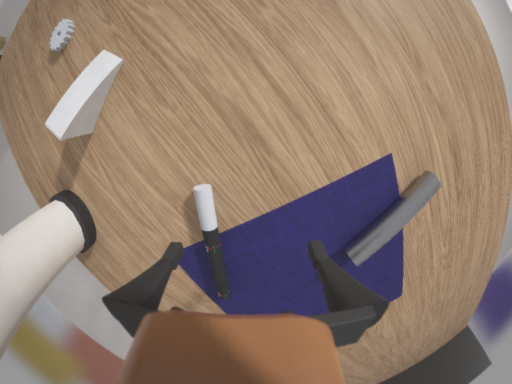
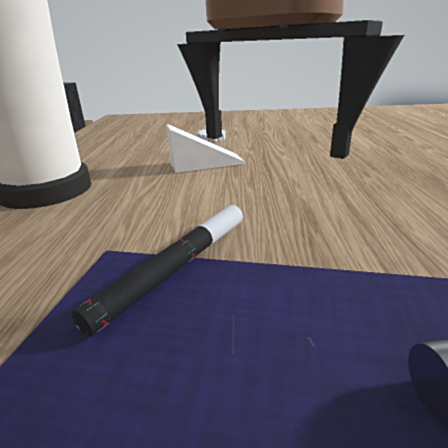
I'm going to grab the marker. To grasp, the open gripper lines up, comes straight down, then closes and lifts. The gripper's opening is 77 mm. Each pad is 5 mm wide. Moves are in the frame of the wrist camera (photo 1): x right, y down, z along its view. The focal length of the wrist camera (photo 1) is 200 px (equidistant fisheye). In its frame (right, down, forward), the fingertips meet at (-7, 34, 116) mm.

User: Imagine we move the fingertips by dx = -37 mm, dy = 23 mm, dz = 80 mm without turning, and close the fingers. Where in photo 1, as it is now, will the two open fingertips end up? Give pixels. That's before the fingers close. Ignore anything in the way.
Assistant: (178, 246) and (250, 248)

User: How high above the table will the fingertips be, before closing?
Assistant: 7 mm

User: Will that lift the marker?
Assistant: Yes

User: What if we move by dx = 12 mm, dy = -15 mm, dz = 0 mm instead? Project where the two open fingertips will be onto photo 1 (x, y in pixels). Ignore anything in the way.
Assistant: (200, 224) and (327, 221)

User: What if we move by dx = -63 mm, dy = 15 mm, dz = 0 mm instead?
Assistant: (111, 258) and (205, 269)
